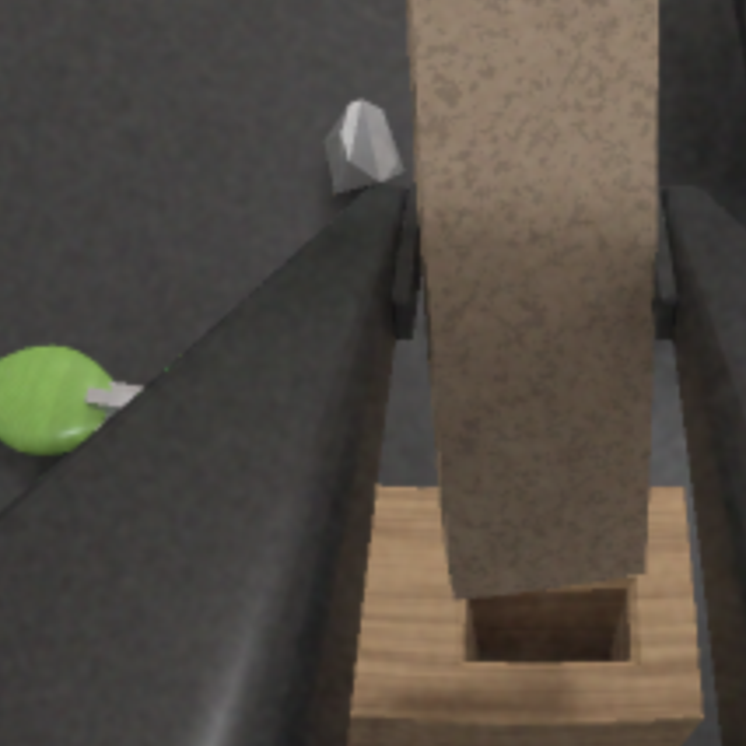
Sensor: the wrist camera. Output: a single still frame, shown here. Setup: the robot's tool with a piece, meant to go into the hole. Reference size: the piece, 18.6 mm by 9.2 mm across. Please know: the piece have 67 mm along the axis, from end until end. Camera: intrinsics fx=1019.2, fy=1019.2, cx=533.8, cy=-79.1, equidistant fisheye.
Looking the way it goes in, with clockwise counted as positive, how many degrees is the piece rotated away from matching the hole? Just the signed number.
-11
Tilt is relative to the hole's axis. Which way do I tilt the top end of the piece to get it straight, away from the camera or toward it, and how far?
Toward the camera, 28 degrees
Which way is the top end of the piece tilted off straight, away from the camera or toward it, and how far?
Away from the camera, 28 degrees
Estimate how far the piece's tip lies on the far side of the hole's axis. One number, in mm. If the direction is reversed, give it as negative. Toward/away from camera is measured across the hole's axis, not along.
1.6
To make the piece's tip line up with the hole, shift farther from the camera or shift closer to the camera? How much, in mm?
1.6 mm closer
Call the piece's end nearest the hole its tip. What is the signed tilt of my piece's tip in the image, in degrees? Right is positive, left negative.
2°
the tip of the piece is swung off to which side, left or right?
right
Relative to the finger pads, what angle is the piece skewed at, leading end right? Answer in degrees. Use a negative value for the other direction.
1
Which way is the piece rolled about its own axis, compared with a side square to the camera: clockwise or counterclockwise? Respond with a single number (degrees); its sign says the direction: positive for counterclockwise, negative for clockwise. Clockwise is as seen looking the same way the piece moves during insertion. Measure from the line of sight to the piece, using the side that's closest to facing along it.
10
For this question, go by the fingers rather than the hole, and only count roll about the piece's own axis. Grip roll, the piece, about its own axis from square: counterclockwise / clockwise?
counterclockwise
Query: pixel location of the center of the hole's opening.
(547,623)
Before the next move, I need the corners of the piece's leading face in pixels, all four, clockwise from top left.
(443,540), (622,518), (645,573), (453,600)
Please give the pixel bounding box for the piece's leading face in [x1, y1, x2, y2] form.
[443, 518, 645, 600]
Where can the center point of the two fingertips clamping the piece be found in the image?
(534,204)
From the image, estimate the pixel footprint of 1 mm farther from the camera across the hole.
7.9
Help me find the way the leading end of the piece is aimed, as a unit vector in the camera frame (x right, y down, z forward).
[0.02, 0.99, 0.12]
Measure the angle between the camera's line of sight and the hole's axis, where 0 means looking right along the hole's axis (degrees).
16
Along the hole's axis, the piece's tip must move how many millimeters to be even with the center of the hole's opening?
19.2 mm
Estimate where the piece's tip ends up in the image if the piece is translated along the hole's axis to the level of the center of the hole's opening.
(541,610)
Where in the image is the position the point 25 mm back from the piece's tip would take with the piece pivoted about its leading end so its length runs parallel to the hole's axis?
(544,457)
